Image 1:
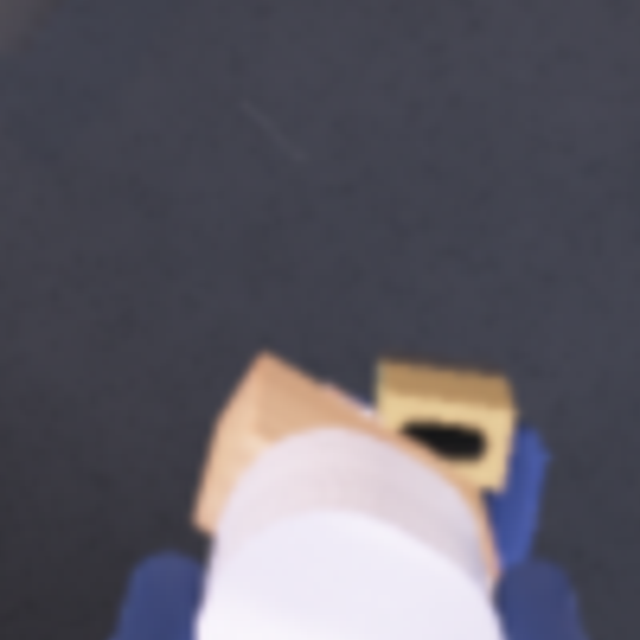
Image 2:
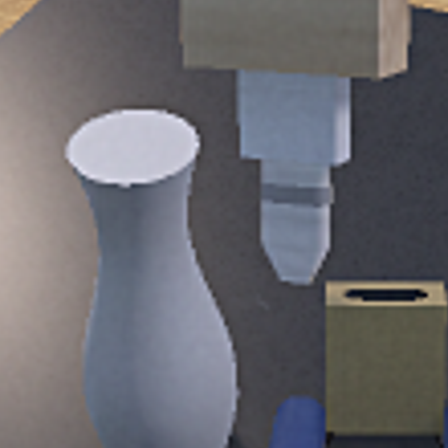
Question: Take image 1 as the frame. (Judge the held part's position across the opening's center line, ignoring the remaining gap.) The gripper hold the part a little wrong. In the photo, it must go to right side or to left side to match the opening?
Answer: Right side
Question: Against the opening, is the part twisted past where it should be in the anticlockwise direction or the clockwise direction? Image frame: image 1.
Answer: clockwise
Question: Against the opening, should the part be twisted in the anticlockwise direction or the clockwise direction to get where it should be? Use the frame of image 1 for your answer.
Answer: anticlockwise
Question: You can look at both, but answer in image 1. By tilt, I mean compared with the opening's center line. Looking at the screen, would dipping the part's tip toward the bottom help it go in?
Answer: No
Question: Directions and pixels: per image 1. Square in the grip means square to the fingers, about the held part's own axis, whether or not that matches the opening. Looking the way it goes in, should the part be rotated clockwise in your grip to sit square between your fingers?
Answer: No
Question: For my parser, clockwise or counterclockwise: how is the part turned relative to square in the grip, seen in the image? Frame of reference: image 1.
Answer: clockwise
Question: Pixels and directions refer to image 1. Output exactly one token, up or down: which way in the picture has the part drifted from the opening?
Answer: up
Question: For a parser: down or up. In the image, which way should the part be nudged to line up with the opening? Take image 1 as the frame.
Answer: down
